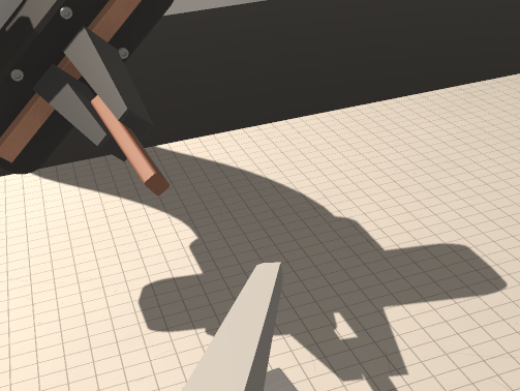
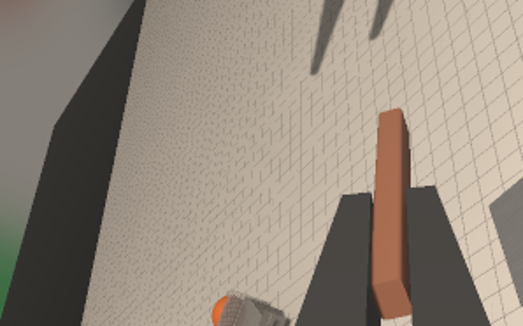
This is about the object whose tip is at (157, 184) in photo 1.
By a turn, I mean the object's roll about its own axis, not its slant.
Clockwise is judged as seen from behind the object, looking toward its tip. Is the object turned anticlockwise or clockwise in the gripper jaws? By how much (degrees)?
9.7° anticlockwise
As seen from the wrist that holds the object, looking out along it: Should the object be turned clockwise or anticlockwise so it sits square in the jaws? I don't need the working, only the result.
Clockwise
